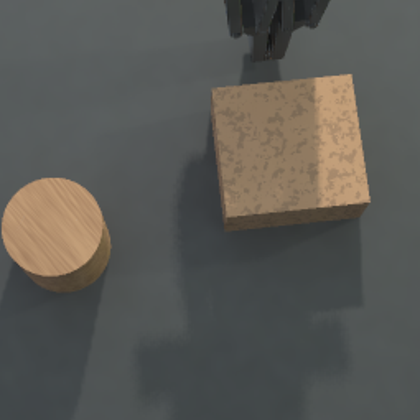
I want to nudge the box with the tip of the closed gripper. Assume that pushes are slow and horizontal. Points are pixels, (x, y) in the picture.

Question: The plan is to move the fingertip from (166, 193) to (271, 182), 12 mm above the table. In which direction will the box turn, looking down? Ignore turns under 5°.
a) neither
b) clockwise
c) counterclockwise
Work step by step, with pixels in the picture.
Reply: In the picture, it goes mostly right.
The center of mass is at (287, 154).
The push's line passes below the center of mass.
Pushing right, below the center of mass, turns it counterclockwise.
Answer: c
